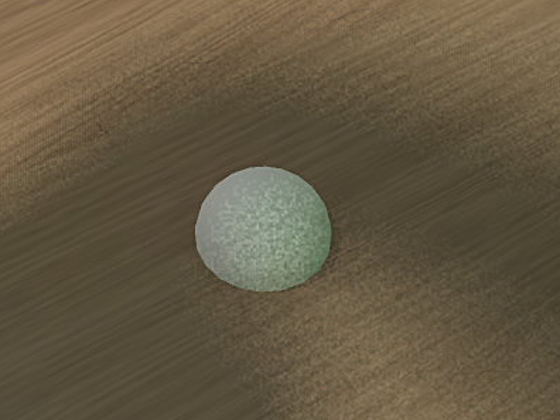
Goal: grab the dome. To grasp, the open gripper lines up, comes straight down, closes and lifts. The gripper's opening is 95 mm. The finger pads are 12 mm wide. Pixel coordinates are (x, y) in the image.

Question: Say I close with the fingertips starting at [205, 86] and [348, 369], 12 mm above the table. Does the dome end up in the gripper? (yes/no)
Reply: no
